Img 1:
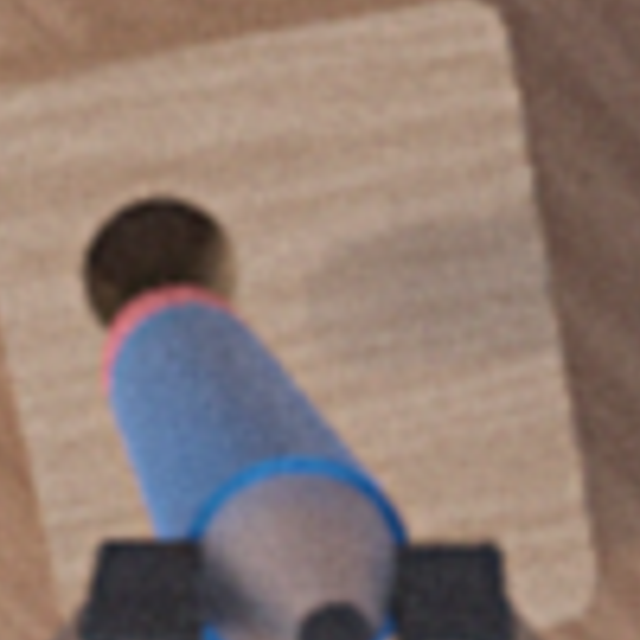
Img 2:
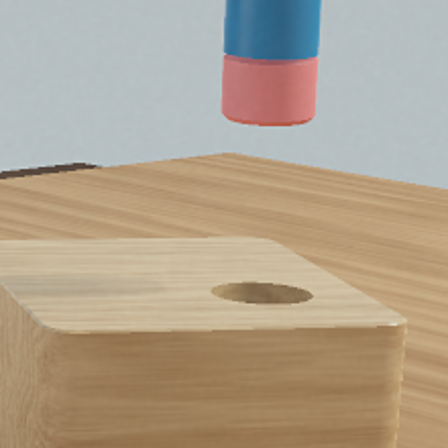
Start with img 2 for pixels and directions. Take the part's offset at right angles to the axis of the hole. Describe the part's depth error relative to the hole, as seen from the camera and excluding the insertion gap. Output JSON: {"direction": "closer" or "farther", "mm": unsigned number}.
{"direction": "farther", "mm": 4.7}
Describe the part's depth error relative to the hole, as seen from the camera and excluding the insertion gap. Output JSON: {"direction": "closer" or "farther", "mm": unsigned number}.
{"direction": "farther", "mm": 4.7}
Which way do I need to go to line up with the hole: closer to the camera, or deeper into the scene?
Closer to the camera.
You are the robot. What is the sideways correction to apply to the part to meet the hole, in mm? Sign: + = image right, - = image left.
+0.9 mm
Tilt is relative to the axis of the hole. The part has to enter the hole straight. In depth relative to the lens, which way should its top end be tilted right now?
Away from the lens
